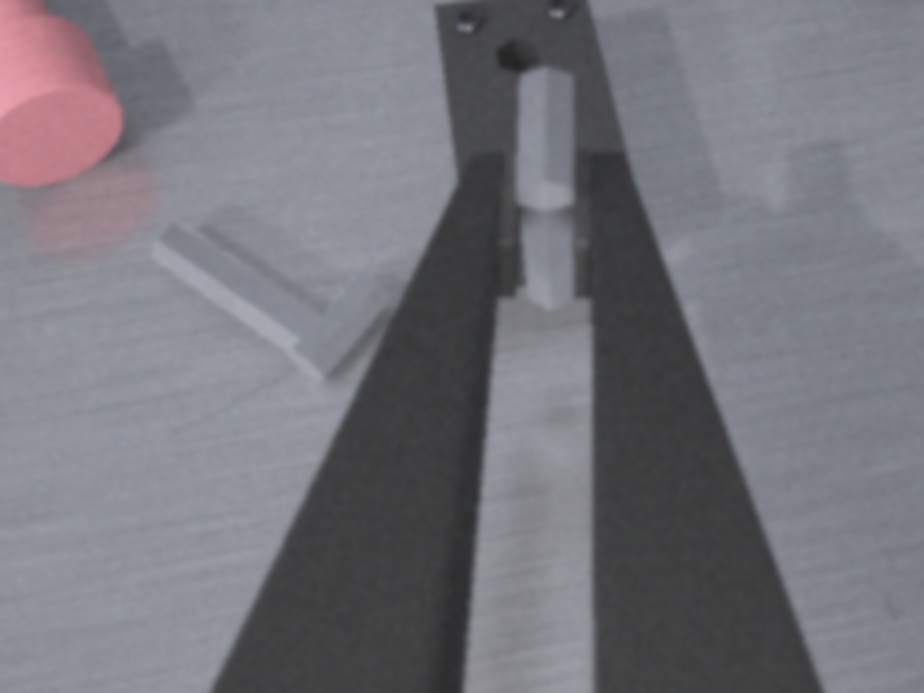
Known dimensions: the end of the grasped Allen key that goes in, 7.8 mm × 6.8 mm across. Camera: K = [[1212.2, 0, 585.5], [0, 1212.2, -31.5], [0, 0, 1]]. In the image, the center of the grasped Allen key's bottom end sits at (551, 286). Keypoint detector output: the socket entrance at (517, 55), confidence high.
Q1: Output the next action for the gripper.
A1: Tilt the grasped Allen key's top 5° to the far side, pivoting on its leading end. Roll it 11° counterclockwise, as seen from its top. Move the grasped Allen key 2.3 mm left and 44.7 mm to the far side. Then push it straight in.
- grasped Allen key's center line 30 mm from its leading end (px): (546, 187)
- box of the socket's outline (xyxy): [495, 38, 539, 73]
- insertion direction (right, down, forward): [0.02, 0.69, 0.72]
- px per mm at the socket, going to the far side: 4.5
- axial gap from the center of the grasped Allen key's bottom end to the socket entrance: 0.5 mm
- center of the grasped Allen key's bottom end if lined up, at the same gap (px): (517, 54)
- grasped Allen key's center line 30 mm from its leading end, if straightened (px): (542, 168)
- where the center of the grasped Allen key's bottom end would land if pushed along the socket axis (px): (552, 288)
